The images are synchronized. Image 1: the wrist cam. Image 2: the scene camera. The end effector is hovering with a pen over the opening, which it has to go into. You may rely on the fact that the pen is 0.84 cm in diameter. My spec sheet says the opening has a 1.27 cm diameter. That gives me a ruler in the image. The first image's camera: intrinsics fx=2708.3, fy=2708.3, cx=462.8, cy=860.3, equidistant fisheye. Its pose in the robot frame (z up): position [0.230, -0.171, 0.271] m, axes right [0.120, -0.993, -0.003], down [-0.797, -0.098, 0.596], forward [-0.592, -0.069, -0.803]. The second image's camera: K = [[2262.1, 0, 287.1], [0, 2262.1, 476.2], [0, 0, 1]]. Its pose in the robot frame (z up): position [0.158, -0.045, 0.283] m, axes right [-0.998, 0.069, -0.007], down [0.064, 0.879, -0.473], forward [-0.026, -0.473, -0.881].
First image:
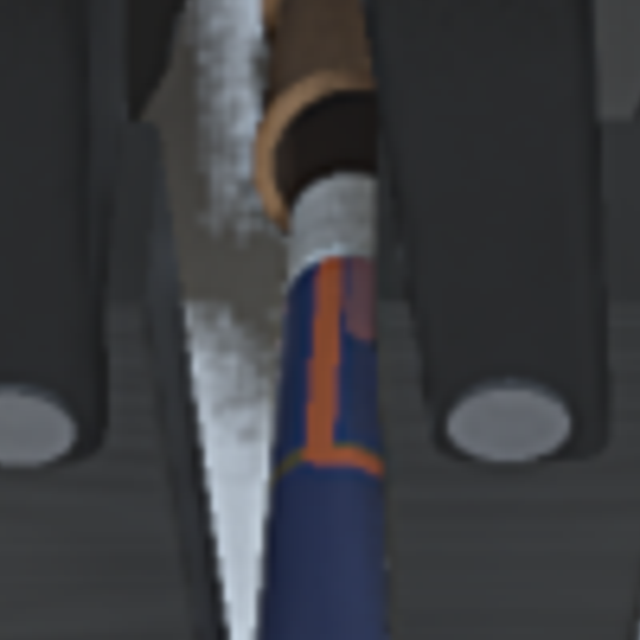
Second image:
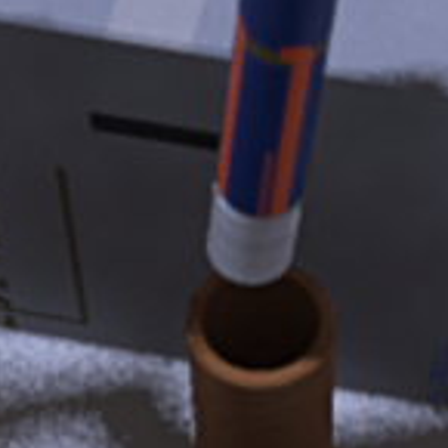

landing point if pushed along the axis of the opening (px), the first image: (358, 155)
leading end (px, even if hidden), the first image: (351, 220)
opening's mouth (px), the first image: (356, 167)
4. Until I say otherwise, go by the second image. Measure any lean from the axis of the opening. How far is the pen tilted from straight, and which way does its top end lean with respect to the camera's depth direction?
1.5 degrees, top end away from the camera
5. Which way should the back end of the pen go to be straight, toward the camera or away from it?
Toward the camera, by 1.5°.
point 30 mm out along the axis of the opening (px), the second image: (254, 148)
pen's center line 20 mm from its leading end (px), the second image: (268, 128)
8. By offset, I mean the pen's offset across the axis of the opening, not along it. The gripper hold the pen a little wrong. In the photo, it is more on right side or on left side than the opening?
Left side
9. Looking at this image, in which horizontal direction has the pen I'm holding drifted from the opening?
To the left.
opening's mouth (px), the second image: (260, 321)
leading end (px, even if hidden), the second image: (248, 254)
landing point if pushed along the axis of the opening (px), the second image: (251, 321)
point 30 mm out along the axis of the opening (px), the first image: (338, 339)
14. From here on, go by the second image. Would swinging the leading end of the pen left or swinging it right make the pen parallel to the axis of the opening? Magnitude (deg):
6.5° right
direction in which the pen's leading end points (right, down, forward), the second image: [-0.10, 0.50, 0.86]
